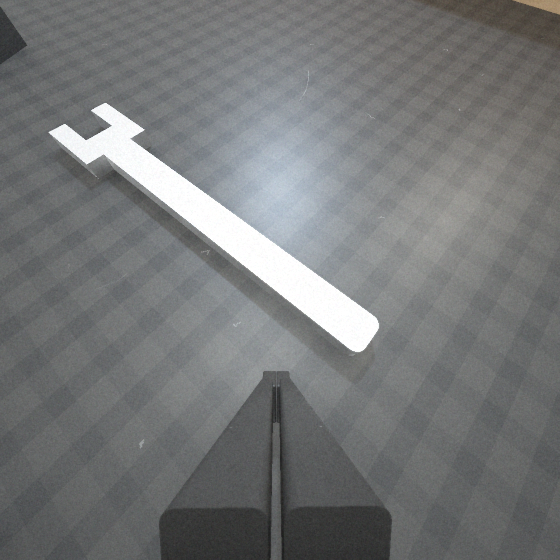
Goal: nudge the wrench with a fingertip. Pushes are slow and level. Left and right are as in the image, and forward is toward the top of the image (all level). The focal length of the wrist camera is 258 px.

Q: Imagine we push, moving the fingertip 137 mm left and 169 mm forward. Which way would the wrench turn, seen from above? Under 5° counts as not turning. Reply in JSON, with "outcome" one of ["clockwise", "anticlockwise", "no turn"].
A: {"outcome": "no turn"}

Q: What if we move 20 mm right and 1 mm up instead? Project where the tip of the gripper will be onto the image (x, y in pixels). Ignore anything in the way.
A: (314, 387)

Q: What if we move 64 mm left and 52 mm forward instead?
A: (172, 295)

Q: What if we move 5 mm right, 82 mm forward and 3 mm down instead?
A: (283, 256)
